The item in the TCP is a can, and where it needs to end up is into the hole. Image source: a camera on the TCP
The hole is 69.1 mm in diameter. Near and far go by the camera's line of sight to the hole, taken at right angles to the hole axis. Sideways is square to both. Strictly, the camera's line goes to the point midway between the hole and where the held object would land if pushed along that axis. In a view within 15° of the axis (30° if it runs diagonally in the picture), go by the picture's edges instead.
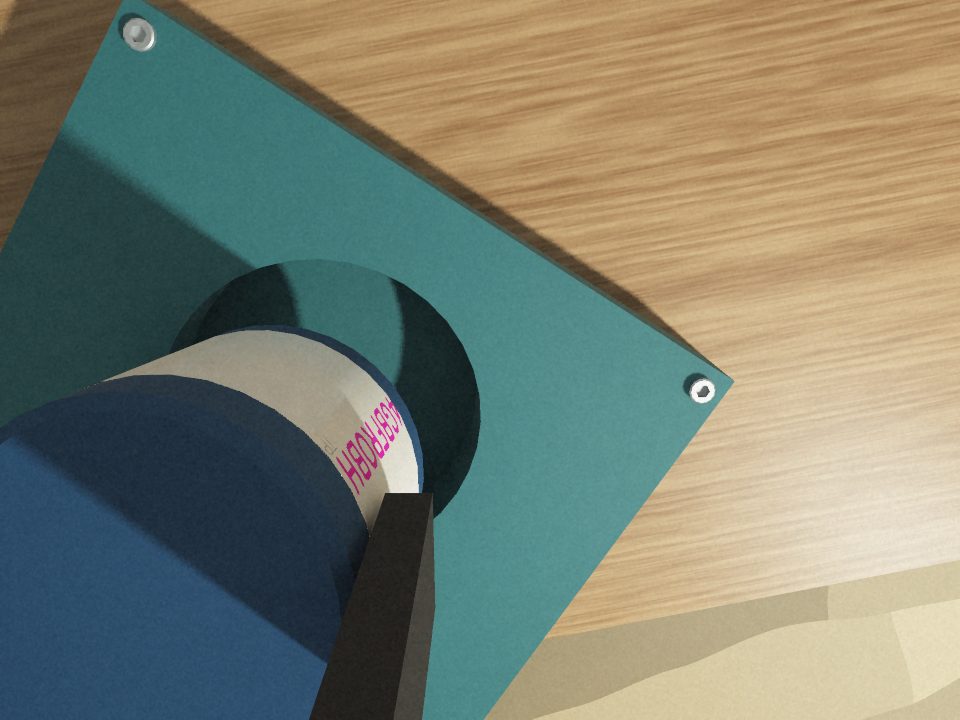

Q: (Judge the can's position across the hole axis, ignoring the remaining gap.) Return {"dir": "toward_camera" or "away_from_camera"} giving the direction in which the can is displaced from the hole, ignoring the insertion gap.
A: {"dir": "away_from_camera"}

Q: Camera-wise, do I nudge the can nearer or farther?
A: nearer

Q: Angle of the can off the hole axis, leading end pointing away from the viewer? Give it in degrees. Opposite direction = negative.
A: 1

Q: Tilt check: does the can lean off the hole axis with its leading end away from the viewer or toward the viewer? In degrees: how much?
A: 1 deg away

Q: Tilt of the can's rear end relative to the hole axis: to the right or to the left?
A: left

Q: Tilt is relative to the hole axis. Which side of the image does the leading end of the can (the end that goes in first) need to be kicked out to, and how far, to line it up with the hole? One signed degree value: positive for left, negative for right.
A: 8°

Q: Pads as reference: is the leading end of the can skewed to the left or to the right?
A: right

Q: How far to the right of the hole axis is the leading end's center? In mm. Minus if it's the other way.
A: -3

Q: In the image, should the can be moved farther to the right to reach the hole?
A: Yes

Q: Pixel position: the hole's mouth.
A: (322, 417)

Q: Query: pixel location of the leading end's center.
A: (283, 464)

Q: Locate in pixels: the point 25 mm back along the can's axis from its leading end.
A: (238, 509)

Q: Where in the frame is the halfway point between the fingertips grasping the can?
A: (198, 547)

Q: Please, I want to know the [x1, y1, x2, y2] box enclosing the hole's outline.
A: [159, 260, 479, 558]

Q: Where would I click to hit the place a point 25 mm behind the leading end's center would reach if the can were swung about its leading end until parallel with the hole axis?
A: (256, 520)

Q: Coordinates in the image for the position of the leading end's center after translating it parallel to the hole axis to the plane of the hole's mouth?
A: (289, 452)
